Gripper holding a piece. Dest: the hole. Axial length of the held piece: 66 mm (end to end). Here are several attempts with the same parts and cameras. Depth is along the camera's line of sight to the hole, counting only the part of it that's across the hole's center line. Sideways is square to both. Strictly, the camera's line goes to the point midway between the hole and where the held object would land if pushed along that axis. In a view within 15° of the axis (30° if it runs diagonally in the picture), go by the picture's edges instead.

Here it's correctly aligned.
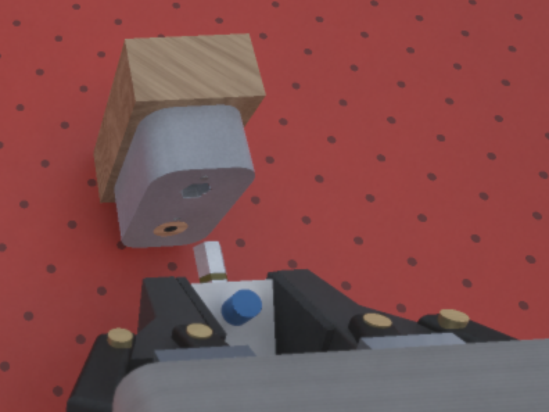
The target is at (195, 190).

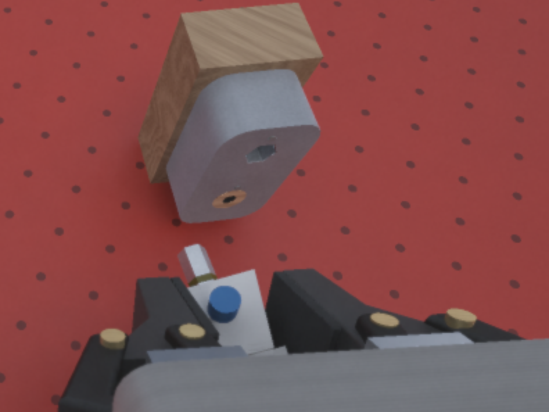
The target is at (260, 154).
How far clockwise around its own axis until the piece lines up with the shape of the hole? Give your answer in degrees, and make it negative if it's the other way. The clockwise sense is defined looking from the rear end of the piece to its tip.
14
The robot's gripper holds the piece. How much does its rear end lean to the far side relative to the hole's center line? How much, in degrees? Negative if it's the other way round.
-1

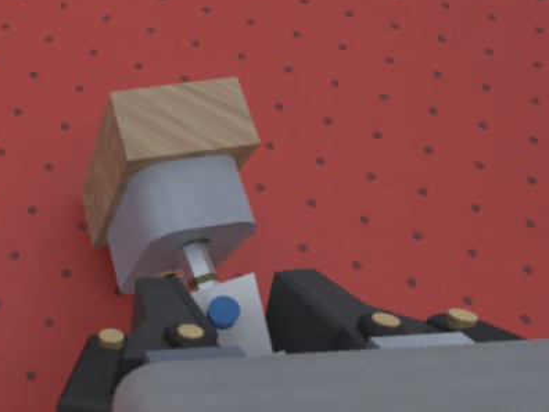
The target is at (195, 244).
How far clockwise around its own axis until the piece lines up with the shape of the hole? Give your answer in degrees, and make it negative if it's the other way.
18
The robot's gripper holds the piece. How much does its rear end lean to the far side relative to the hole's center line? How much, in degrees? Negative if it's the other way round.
3
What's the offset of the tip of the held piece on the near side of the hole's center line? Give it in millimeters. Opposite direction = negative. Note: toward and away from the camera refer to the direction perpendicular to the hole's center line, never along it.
1.1

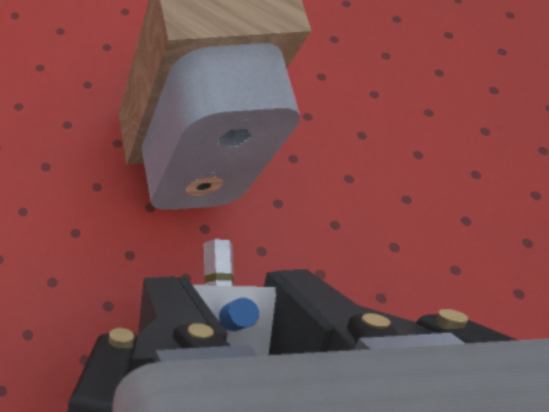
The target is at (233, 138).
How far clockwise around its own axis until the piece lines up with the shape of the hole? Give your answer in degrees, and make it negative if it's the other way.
1
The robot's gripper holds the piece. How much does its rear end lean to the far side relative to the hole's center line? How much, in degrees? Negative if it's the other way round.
5
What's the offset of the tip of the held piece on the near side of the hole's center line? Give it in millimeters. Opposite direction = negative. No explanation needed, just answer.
-8.8

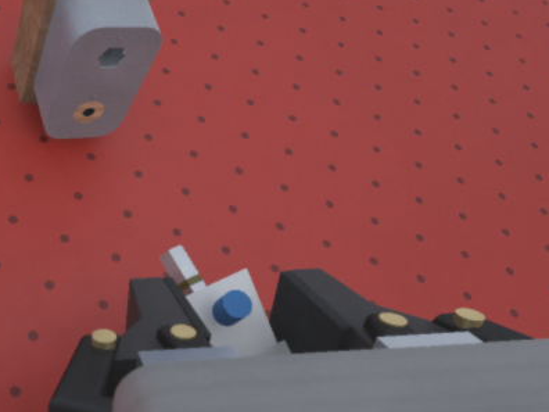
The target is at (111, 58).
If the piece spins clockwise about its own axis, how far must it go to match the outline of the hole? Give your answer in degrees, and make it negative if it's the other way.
9
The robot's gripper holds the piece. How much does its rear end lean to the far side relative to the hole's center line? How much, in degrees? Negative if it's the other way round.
9
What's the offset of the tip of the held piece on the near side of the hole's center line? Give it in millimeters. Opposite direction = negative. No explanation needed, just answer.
-2.3

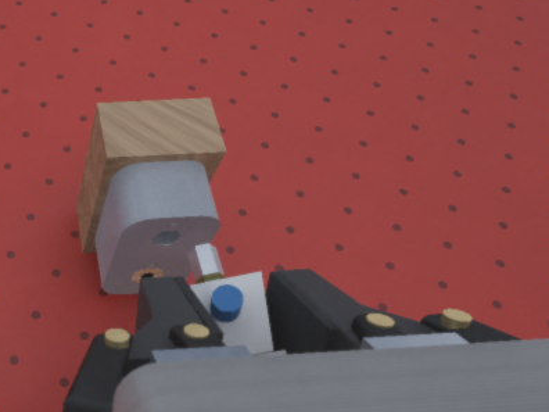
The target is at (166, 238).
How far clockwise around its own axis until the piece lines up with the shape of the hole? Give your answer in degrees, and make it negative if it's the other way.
16
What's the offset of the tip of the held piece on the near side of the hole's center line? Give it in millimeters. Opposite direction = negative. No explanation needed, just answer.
8.1
